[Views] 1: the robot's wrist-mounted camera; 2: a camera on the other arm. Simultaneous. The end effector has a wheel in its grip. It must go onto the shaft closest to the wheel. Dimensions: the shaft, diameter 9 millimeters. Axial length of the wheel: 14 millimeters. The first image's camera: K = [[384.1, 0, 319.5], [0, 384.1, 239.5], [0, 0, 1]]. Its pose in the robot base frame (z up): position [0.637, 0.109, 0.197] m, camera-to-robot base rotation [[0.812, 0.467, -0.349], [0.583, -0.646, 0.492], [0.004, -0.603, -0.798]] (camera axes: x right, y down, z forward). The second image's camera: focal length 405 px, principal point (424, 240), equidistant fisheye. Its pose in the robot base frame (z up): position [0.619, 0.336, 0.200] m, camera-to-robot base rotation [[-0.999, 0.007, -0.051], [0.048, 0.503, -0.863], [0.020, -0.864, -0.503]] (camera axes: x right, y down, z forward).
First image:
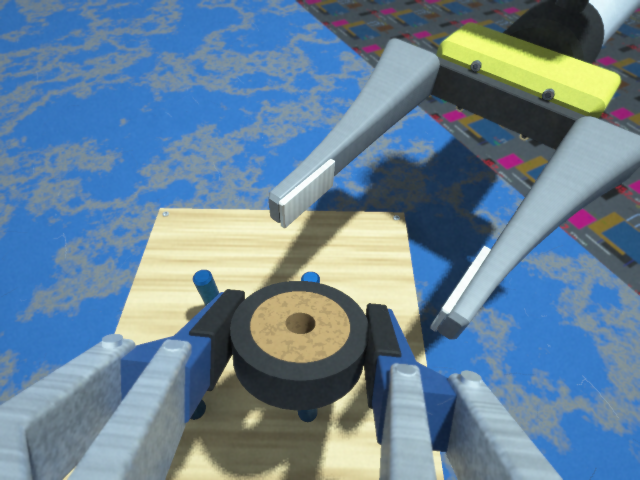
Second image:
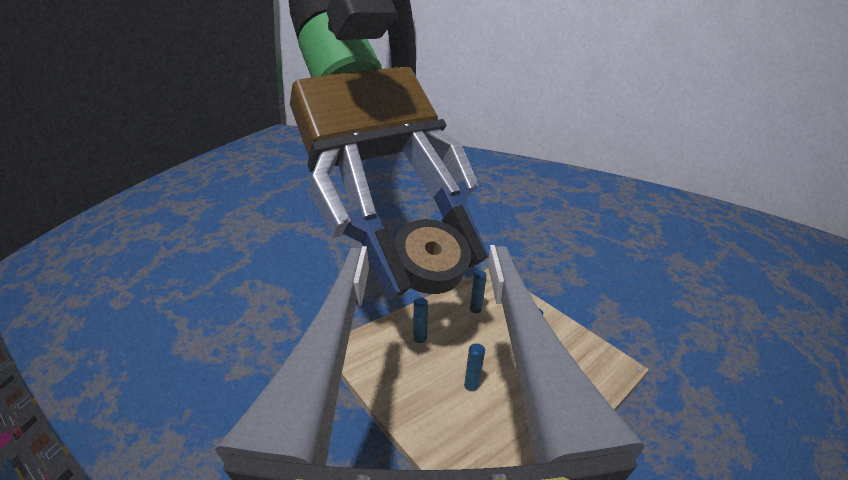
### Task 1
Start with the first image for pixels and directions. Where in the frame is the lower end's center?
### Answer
(299, 353)
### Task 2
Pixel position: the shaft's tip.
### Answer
(306, 390)
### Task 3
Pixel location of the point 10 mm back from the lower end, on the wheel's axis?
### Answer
(300, 331)
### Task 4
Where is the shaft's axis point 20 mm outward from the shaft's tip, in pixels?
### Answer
(304, 374)
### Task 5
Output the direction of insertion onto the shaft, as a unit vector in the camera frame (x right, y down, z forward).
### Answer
[0.00, 0.60, 0.80]
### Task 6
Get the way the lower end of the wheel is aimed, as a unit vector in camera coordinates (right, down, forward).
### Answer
[-0.06, 0.85, 0.52]
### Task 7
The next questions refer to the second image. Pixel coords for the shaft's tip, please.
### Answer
(420, 300)
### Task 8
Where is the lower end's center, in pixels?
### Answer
(428, 263)
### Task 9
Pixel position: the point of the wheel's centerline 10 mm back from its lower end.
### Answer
(431, 252)
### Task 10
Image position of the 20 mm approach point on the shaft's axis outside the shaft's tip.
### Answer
(421, 274)
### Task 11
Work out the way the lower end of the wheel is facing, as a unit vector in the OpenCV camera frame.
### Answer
[-0.20, 0.64, 0.74]
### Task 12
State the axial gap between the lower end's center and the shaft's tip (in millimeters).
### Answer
29 mm
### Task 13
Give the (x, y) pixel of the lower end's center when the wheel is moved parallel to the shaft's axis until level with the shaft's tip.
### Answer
(426, 302)
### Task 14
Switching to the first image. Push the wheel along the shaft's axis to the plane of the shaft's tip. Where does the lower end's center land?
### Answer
(302, 380)
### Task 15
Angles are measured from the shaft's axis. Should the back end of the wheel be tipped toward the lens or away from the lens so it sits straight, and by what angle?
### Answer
Toward the lens, 21°
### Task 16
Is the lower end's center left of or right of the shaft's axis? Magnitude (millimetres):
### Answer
Left, 1 mm
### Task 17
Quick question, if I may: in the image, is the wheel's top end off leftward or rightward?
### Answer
It is off 6° rightward.
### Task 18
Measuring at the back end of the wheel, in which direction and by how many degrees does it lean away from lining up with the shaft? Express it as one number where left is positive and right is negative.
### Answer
-6°
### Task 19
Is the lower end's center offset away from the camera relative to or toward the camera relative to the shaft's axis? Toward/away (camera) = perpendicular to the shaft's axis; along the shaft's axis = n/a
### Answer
Away
